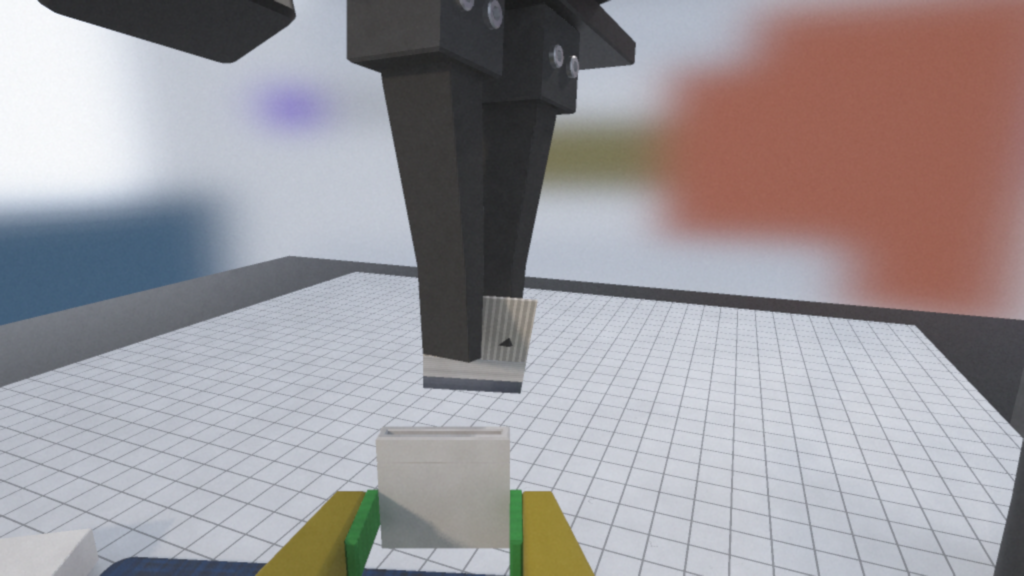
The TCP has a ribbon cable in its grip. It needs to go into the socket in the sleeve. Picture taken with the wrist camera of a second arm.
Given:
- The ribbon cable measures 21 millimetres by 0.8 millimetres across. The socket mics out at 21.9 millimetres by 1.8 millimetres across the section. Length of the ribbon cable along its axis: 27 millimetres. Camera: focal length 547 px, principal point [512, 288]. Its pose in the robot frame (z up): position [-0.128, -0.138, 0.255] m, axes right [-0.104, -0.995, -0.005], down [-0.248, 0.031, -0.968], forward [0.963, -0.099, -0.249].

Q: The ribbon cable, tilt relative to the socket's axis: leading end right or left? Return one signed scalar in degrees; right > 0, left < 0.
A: -3.3
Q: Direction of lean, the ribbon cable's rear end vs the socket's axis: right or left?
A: right
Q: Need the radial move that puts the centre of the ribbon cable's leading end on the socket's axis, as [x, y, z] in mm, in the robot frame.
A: [-13.3, 5.9, 0.5]
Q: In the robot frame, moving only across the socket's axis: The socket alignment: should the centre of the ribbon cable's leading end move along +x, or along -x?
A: -x
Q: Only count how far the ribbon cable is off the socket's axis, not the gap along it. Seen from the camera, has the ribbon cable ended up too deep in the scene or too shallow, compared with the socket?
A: Too deep
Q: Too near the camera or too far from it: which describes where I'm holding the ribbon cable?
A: Too far from it.
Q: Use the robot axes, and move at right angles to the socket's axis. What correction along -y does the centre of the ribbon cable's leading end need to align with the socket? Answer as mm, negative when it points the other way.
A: -5.9
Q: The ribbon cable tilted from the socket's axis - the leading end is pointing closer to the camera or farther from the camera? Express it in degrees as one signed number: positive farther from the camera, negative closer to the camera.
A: 28.7
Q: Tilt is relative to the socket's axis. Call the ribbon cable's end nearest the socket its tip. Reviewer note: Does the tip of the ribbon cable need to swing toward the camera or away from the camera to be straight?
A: The tip needs to swing 28.7° toward the camera.
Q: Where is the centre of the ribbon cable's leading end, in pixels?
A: [472, 389]
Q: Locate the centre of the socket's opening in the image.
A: [444, 431]
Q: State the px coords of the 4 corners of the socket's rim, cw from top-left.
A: [388, 429], [501, 429], [501, 433], [386, 433]
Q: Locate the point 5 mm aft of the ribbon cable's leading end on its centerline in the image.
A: [473, 374]
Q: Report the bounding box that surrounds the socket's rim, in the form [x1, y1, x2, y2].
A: [386, 429, 501, 433]
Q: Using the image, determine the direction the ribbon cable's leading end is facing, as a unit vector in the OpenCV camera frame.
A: [-0.11, 0.75, 0.65]
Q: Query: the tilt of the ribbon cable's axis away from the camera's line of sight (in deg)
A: 38.8°
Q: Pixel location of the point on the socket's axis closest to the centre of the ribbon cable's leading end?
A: [443, 418]
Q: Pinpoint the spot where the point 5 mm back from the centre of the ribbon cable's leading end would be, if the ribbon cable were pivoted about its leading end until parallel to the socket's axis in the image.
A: [471, 367]
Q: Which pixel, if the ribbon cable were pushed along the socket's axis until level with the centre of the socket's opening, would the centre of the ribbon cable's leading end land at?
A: [472, 401]
